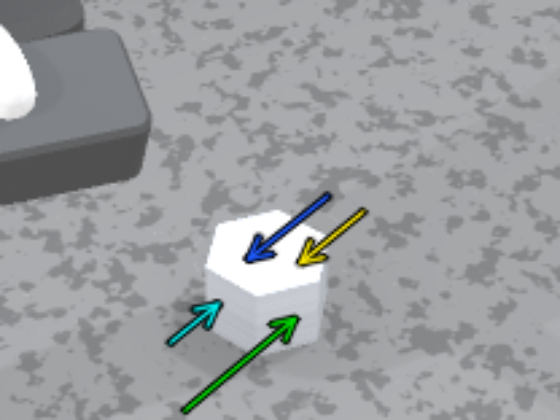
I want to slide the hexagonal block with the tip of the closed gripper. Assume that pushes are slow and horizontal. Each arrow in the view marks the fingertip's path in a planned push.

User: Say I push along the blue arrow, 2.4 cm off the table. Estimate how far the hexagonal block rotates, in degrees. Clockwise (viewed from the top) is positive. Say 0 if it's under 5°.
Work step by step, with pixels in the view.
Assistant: The push goes from [327, 196] to [248, 258].
In the view, it goes mostly left.
The center of mass is at [267, 282]. Projected to the push's height, it's at [267, 261].
The push's line passes above the center of mass.
Pushing left, above the center of mass, turns it counterclockwise.
Answer: -28
